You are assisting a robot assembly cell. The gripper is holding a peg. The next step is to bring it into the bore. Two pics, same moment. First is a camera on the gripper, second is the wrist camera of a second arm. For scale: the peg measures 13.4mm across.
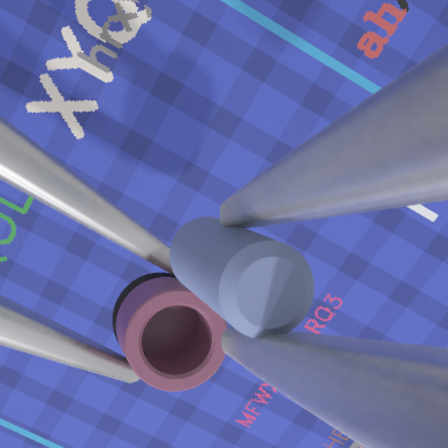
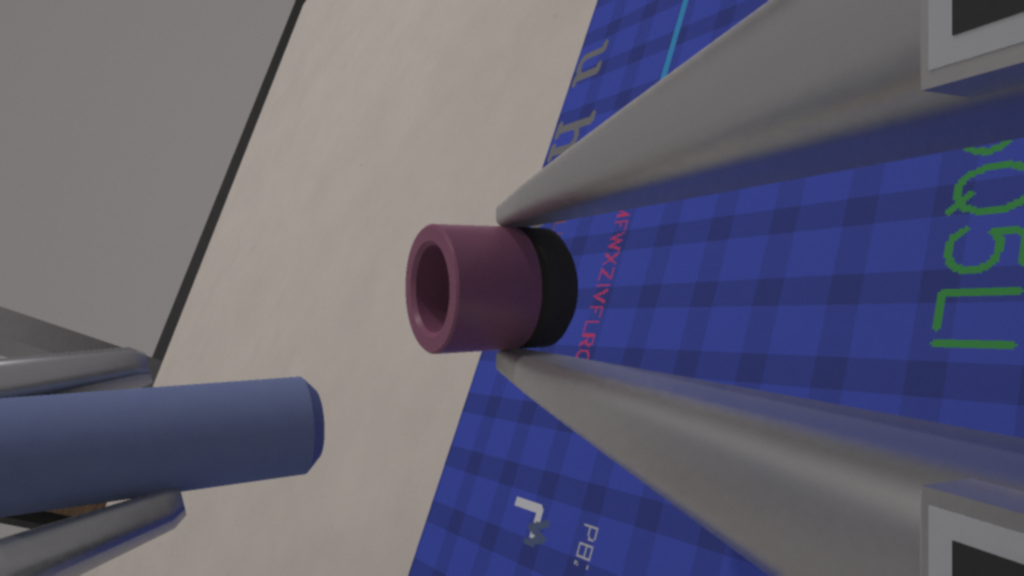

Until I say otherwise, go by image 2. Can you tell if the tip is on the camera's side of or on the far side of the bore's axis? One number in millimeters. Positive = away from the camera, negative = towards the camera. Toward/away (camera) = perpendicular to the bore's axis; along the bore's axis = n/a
-8.6
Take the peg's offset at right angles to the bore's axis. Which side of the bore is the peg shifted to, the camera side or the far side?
The camera side, 8.6 mm.
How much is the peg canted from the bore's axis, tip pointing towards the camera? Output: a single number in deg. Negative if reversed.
0.0
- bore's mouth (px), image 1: x=177, y=341
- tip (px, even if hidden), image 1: x=204, y=253
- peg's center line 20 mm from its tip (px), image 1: x=233, y=270
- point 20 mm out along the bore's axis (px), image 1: x=198, y=366
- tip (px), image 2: x=315, y=423
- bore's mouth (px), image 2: x=428, y=289
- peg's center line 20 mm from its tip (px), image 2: x=155, y=440
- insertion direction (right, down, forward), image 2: [0.86, -0.01, 0.50]
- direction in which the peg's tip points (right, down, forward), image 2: [0.86, -0.01, 0.50]
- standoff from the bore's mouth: 22.0 mm
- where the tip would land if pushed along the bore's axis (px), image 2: x=457, y=408
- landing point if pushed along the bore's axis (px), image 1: x=180, y=238
